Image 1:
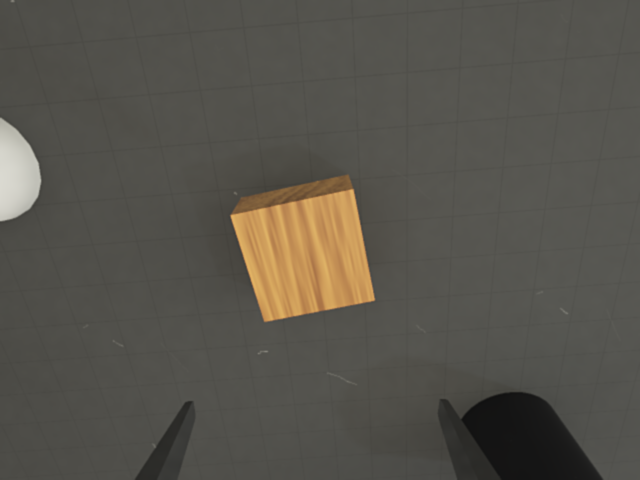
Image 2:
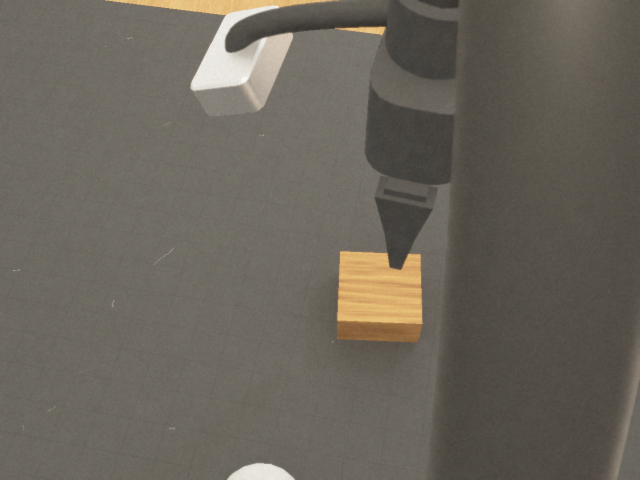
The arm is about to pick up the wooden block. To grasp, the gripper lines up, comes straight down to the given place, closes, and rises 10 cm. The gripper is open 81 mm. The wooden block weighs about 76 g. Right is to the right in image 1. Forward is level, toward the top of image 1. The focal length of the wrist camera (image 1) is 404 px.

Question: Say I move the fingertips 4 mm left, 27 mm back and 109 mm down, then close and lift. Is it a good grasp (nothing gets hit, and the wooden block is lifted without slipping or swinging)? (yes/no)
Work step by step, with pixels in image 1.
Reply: Open fingertips: (243, 305) and (377, 304)
Their height above the table: 11 mm
Way in: clear.
The fingers overlap it by 20 mm from their tips.
They only catch its edge, so the first finger pushes it aside.
Answer: no

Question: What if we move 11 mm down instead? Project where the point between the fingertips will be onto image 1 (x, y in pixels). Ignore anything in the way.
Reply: (316, 383)
